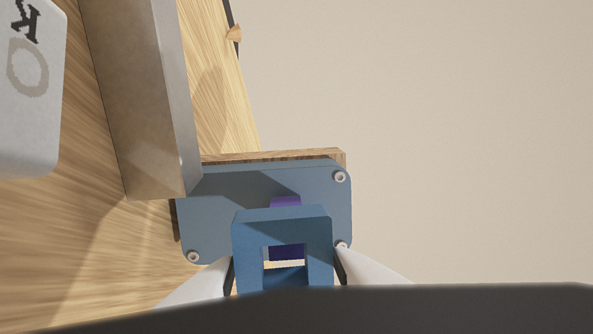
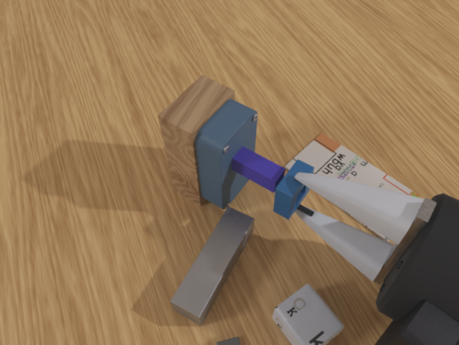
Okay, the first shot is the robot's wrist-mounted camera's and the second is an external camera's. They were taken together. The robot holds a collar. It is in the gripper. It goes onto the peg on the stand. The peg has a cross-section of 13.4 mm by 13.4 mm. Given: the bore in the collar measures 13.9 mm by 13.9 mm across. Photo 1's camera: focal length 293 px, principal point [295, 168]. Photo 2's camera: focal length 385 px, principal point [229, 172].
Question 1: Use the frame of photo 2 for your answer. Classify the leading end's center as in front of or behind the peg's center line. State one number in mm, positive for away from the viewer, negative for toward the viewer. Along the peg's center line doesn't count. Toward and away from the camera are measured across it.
1
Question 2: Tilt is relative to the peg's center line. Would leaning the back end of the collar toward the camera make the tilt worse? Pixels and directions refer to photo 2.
Yes
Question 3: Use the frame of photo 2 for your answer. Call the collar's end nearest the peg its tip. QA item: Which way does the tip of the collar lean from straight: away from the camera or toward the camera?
The tip leans 2° away from the camera.
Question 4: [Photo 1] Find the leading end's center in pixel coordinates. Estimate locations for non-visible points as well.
[283, 248]
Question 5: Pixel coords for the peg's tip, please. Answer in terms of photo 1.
[286, 242]
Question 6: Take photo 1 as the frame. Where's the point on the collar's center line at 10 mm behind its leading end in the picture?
[284, 262]
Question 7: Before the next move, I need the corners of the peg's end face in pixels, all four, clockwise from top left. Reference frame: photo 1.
[266, 226], [304, 223], [306, 258], [269, 261]
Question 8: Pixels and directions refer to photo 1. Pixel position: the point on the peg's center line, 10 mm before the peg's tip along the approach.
[286, 256]
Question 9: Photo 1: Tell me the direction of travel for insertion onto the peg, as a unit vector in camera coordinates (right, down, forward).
[-0.03, -0.19, 0.98]
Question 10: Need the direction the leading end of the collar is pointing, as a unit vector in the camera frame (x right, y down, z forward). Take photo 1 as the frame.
[-0.07, -0.18, 0.98]
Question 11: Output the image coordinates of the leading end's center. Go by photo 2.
[285, 185]
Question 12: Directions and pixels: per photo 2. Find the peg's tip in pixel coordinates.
[279, 180]
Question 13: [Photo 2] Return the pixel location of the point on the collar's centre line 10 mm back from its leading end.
[298, 192]
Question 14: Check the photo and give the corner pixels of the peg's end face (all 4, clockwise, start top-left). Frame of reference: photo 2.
[285, 168], [283, 179], [273, 193], [275, 182]
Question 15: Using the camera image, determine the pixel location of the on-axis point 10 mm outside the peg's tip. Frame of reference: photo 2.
[292, 187]
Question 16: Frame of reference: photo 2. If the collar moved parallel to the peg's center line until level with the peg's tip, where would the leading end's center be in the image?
[279, 182]
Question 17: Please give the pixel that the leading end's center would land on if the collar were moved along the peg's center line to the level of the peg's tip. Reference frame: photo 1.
[283, 241]
